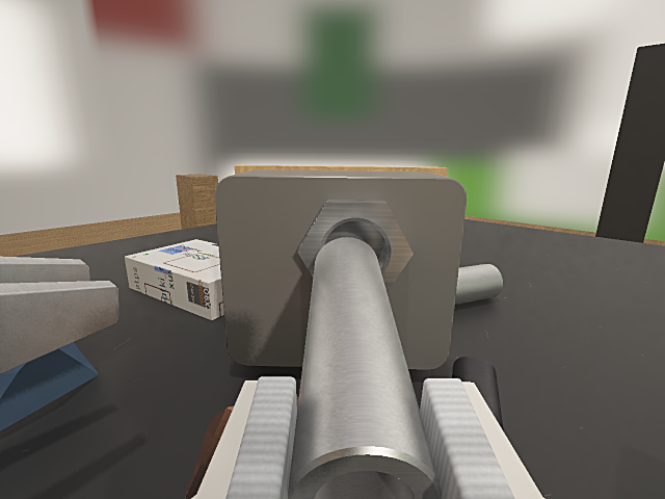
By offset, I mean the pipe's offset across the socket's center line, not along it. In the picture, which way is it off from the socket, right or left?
left

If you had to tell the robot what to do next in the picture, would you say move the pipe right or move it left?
I'd say move it right.

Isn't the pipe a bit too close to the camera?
No

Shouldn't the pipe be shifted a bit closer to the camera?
Yes

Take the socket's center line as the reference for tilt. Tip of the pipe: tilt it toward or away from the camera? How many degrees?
Away, 7°

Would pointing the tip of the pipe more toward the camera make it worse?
Yes
